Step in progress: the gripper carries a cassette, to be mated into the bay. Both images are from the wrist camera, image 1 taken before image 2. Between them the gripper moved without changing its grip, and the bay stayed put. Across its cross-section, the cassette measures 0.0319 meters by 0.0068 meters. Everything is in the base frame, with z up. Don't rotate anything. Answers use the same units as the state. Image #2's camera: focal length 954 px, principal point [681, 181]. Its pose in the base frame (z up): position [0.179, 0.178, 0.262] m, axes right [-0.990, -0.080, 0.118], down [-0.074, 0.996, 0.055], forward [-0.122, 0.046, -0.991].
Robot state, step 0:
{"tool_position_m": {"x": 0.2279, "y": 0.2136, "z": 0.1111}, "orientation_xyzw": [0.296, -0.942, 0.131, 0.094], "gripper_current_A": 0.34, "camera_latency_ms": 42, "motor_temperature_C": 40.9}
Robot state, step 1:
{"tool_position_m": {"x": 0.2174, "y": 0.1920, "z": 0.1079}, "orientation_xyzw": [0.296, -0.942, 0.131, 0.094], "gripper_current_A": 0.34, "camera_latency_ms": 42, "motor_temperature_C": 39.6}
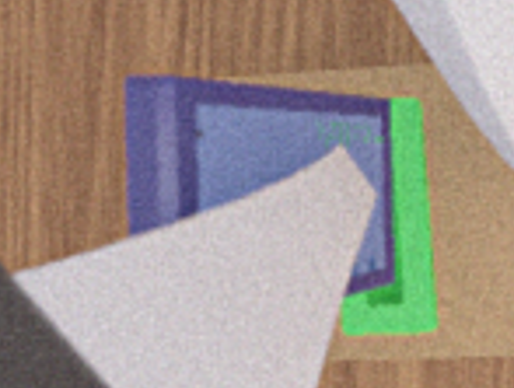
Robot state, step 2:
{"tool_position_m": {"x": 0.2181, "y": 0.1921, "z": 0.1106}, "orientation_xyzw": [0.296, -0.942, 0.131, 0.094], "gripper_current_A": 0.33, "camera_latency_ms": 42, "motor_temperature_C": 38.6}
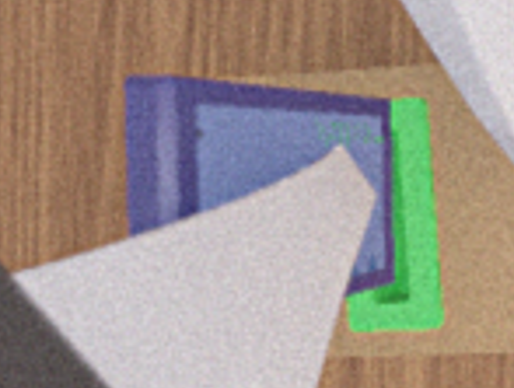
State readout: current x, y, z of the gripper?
{"x": 0.2181, "y": 0.1921, "z": 0.1106}

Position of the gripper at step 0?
{"x": 0.2279, "y": 0.2136, "z": 0.1111}
